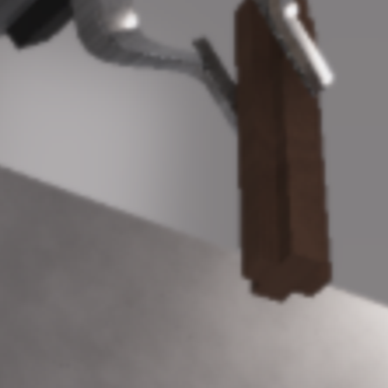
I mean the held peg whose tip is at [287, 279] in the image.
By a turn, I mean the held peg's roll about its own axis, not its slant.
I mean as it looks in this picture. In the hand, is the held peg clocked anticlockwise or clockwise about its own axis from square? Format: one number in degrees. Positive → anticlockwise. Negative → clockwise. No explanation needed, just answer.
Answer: 15

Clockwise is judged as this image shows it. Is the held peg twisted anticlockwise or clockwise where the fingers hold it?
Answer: anticlockwise
